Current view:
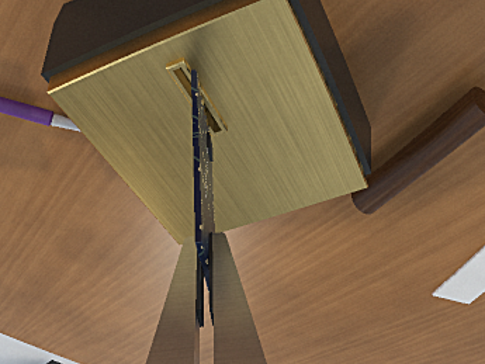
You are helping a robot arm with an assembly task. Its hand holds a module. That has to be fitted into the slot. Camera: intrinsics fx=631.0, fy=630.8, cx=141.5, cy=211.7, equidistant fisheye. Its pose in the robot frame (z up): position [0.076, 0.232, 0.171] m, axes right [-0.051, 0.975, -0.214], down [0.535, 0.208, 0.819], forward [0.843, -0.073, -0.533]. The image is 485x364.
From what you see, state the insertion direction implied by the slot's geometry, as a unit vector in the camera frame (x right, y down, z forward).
[0.04, -0.78, 0.63]

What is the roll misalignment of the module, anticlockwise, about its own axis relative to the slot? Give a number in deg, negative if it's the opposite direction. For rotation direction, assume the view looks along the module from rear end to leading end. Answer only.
-16.7

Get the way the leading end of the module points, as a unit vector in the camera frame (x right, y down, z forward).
[0.04, -0.78, 0.63]

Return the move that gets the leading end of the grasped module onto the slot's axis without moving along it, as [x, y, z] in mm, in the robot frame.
[-0.6, -0.8, 0.1]

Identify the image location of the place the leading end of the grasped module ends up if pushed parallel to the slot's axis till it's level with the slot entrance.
(201, 103)

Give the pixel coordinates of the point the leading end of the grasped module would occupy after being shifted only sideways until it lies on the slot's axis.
(198, 102)

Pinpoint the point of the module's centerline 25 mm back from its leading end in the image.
(203, 164)

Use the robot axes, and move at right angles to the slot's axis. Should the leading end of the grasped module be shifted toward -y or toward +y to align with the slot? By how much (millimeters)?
0.8 mm -y

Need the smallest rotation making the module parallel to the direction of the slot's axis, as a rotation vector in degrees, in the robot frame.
[0, 0, 0]

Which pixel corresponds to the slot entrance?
(198, 101)

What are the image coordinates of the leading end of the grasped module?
(201, 103)

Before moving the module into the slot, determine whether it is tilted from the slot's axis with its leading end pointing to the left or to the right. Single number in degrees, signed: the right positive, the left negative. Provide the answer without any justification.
0.0

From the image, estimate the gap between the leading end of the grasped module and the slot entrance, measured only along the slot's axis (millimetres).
0.2

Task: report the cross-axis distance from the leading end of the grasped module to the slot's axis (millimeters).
1.0
